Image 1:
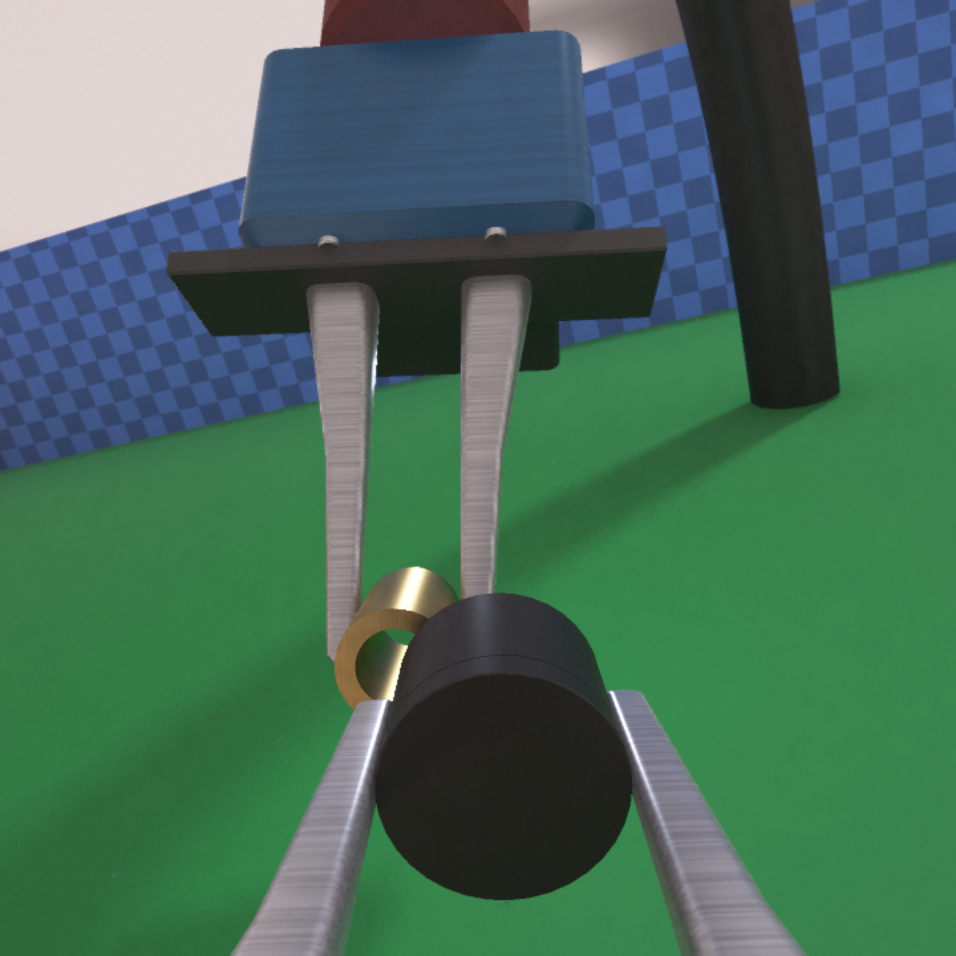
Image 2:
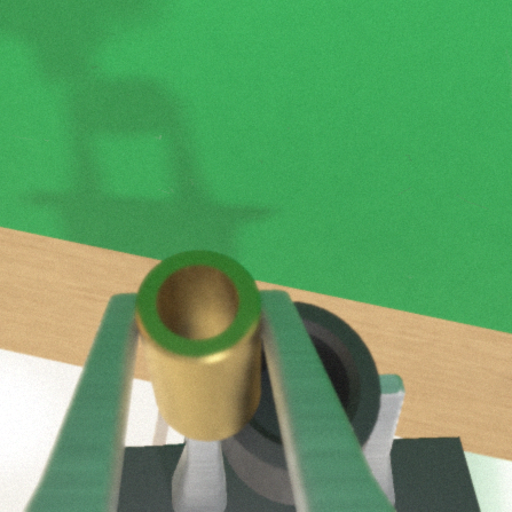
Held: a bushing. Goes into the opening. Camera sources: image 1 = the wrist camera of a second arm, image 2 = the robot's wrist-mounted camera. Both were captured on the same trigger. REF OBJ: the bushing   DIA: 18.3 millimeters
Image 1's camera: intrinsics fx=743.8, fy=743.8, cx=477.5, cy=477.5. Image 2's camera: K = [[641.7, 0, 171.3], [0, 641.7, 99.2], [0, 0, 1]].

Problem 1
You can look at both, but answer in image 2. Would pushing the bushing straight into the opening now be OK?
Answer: No. Swing the bushing's back end 6° toward the viewer, pivoting on its leading end. Shift the bushing 15.2 mm to the right and 3.1 mm away from the viewer. Then push it straight in.
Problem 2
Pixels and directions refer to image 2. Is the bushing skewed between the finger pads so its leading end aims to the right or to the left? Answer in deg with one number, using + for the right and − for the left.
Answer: 2
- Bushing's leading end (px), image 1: (395, 667)
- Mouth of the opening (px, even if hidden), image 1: (499, 688)
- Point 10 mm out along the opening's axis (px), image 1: (497, 657)
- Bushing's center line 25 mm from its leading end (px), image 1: (412, 617)
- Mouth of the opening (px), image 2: (294, 378)
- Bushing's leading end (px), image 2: (206, 385)
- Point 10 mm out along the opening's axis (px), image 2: (297, 356)
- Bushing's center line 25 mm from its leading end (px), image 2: (198, 306)
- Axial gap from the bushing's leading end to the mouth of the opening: 3.9 mm
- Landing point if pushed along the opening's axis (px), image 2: (208, 393)
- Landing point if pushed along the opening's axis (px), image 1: (392, 680)
